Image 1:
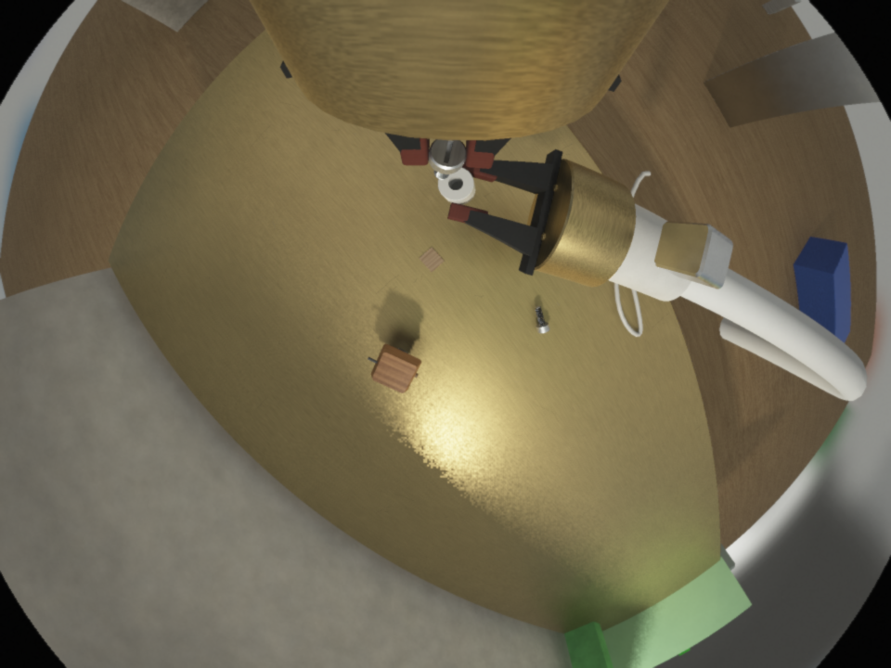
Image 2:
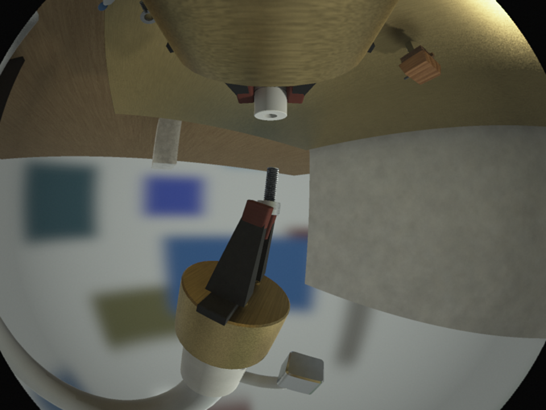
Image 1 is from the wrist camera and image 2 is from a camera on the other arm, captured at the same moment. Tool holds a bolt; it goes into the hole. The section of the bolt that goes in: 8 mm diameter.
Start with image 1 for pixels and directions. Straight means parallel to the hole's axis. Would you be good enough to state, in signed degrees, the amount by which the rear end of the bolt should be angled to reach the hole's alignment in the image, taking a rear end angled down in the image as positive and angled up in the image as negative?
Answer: +4°
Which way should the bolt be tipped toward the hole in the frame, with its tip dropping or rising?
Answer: rising
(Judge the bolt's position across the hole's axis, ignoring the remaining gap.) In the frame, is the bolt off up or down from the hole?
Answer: down
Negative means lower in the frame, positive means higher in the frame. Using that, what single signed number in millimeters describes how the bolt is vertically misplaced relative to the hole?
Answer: -1.0 mm
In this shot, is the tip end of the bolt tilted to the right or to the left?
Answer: It's tilted to the left.
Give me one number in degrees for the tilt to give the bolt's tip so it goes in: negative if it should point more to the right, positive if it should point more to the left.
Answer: -13°
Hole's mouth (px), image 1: [455, 183]
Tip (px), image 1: [441, 172]
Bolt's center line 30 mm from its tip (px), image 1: [448, 151]
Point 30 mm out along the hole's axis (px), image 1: [449, 172]
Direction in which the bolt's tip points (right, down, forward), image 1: [-0.08, -0.24, 0.97]
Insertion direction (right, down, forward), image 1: [0.15, -0.30, 0.94]
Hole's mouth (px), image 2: [270, 116]
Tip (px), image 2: [273, 168]
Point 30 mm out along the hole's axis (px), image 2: [270, 160]
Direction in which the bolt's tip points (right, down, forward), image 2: [0.12, -0.99, 0.04]
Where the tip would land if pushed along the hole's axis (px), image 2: [273, 117]
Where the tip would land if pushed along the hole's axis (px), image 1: [450, 185]
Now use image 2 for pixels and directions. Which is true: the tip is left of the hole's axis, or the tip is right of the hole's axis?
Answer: Right
